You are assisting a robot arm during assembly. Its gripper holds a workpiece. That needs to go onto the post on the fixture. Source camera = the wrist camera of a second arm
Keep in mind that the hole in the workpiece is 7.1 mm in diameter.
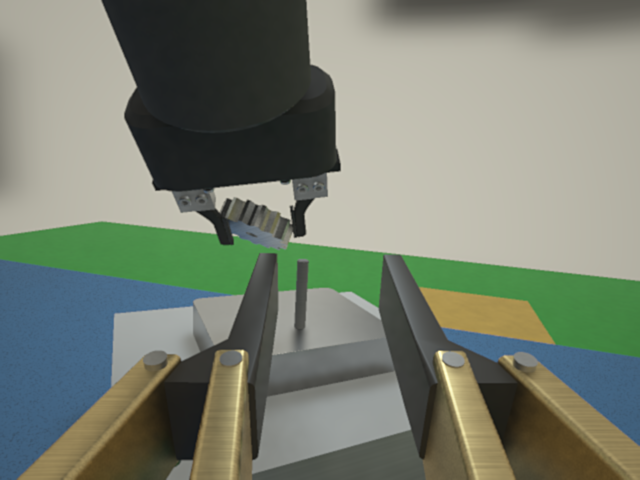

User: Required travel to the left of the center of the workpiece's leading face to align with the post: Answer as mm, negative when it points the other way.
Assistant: -29
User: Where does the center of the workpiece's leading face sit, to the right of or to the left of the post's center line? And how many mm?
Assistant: left, 29 mm
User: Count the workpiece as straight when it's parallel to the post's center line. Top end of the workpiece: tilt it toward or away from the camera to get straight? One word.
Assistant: toward
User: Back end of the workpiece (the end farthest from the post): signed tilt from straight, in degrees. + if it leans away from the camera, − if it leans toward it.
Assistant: 25°
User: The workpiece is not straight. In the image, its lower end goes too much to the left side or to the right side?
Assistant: left
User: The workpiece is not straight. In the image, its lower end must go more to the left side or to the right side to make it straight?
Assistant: right
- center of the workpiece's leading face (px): (251, 234)
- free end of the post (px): (303, 259)
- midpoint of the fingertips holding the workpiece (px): (264, 239)
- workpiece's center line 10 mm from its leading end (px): (258, 218)
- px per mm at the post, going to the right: 1.8
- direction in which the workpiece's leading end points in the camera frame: [-0.32, 0.91, -0.28]
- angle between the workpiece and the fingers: 69°
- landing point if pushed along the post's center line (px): (251, 258)
